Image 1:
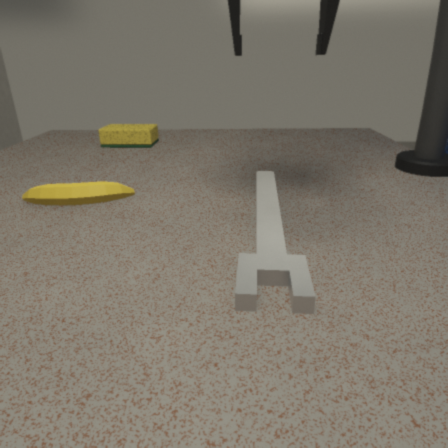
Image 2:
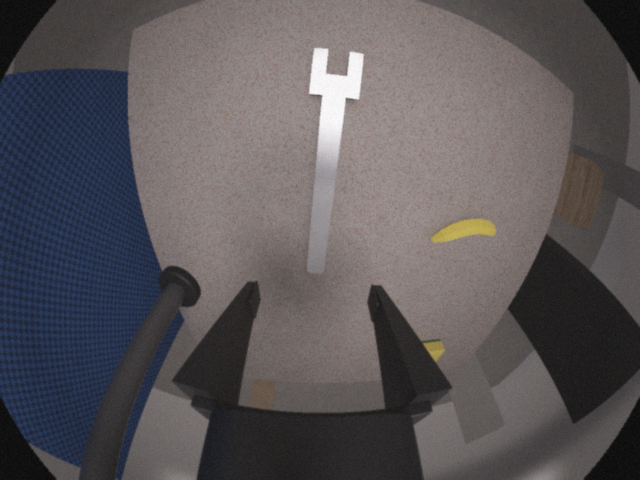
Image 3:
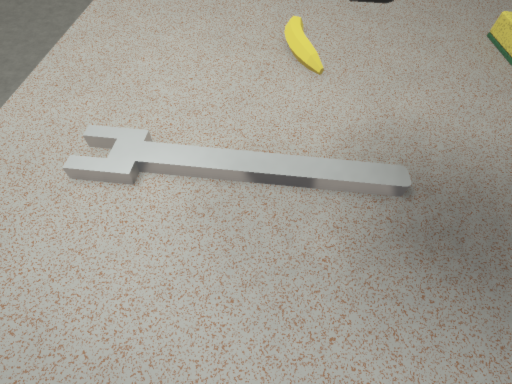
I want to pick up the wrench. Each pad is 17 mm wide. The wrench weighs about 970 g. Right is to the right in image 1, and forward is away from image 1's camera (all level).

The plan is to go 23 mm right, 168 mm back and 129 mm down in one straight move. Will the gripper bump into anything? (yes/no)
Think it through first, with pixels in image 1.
Path of the gripper's tip: (279, 55) to (332, 246)
Height above the table: 164 mm to 35 mm
Nothing is in the way.
Answer: no
